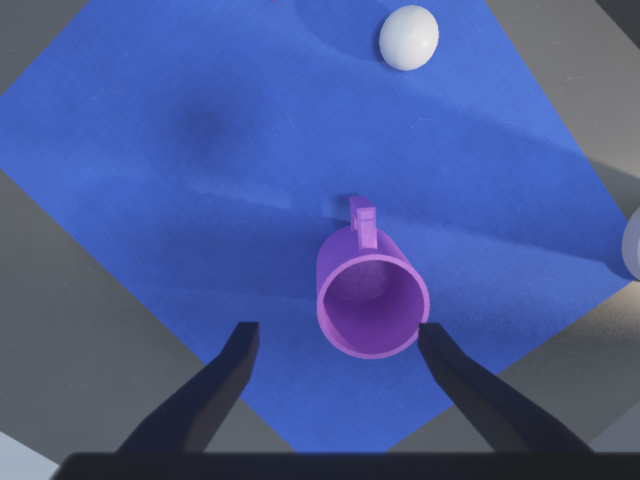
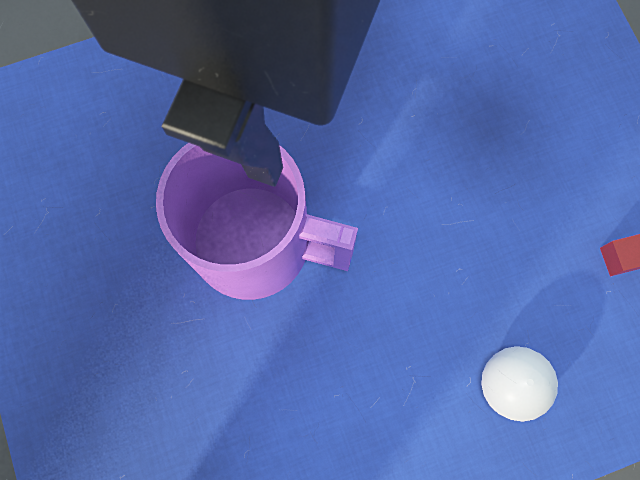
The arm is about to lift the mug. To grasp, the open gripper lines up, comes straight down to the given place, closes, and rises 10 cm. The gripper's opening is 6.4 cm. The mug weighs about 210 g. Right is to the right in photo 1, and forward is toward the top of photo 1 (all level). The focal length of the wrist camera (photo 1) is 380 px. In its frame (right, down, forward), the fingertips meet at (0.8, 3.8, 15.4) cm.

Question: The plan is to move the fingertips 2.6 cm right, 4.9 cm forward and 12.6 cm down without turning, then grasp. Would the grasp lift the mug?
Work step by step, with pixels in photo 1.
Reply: Open fingertips: (320, 181) and (412, 182)
Their height above the table: 5.5 cm
Way in: clear.
Between the pads: nothing. They close 0.8 cm to the side of it.
Answer: No.
